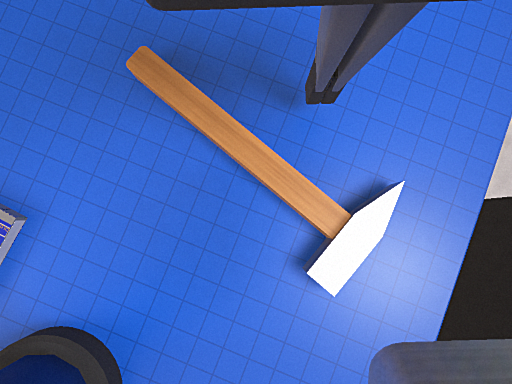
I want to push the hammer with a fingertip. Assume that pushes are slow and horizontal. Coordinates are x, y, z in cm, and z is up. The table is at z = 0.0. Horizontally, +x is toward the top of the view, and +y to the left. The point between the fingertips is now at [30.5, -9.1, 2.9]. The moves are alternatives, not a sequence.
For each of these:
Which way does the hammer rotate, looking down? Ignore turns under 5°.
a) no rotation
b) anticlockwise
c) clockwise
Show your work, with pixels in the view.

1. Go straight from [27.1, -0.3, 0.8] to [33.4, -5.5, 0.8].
Center of mass: [335, 228]
Path: [189, 151] to [264, 66]
Looking along the push, its line passes 11.2 cm left of the center of mass.
Pushing on the left turns it clockwise.
Answer: c

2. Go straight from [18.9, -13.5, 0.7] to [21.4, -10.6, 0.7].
Center of mass: [335, 228]
Path: [381, 269] to [338, 233]
Looking along the push, its line passes 0.1 cm left of the center of mass.
That leaves almost no lever to turn it.
Answer: a

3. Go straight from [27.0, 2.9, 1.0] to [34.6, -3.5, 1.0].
Center of mass: [335, 228]
Path: [144, 153] to [236, 49]
Looking along the push, its line passes 13.5 cm left of the center of mass.
Pushing on the left turns it clockwise.
Answer: c

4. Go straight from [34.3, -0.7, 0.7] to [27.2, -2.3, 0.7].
Center of mass: [335, 228]
Path: [198, 55] to [218, 150]
Looking along the push, its line passes 6.7 cm right of the center of mass.
Pushing on the right turns it counterclockwise.
Answer: b

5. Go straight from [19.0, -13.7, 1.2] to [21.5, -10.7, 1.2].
Center of mass: [335, 228]
Path: [386, 269] to [341, 232]
Looking along the push, its line passes 0.1 cm right of the center of mass.
That leaves almost no lever to turn it.
Answer: a
